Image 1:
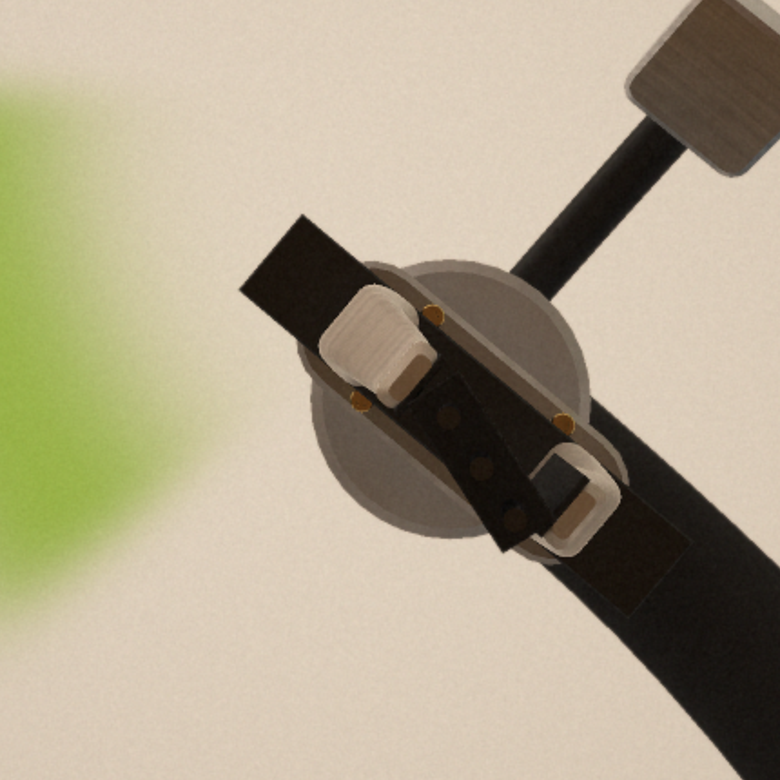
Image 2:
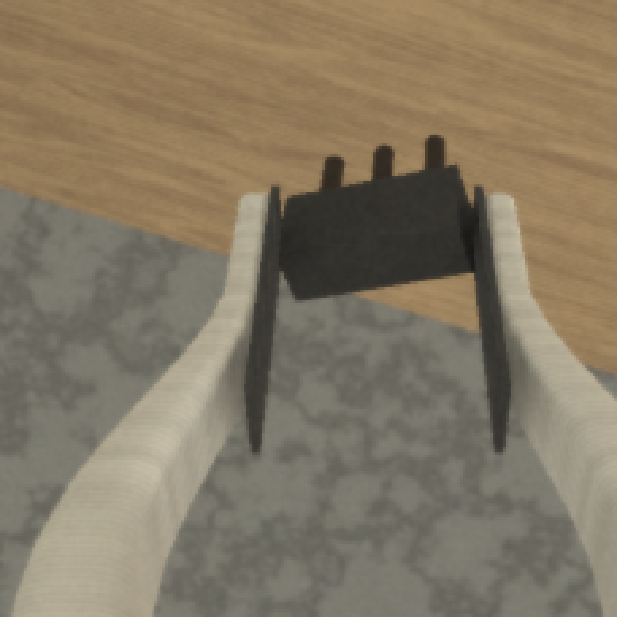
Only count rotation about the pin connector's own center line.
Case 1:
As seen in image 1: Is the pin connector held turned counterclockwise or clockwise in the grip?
Clockwise

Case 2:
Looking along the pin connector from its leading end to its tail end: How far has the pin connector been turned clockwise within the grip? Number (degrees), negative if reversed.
17
